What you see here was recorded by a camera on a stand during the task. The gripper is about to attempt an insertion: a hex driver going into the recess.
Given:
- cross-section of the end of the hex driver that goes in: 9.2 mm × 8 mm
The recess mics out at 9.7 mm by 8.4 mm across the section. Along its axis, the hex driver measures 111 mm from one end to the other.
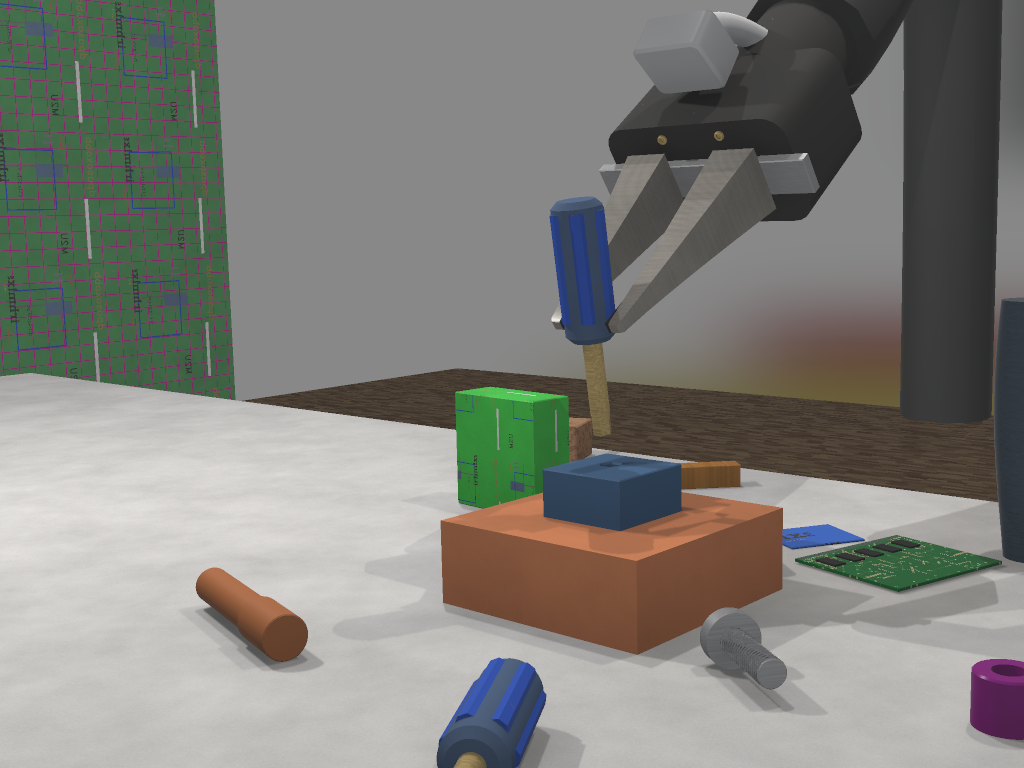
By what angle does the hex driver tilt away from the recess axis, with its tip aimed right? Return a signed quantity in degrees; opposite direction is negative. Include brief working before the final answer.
Tip at (602, 434)
50 mm back along its center line: (590, 331)
If it were straight, that would be at (601, 328)
The difference has a component of 10.5 px left
At about 2.17 px/mm, that's 10.5 / 2.17 = 4.8 mm
Its top leans asin(4.8 / 50) = 6° that way, so its tip points right
Answer: 6
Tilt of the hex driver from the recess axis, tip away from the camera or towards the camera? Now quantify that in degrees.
away, 8°
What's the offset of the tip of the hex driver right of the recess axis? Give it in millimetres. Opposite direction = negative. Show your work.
Tip at (602, 434), recess at (610, 464)
Gap along the axis ≈ 13.2 mm
Pushed straight in, it lands at (603, 462)
Its miss has a component of 7.6 px left
Scale that way ≈ 2.14 px/mm
Offset = 7.6 / 2.14 = 3.6 mm
Answer: -3.6
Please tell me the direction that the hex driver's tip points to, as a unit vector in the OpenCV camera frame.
[0.13, 0.96, 0.25]
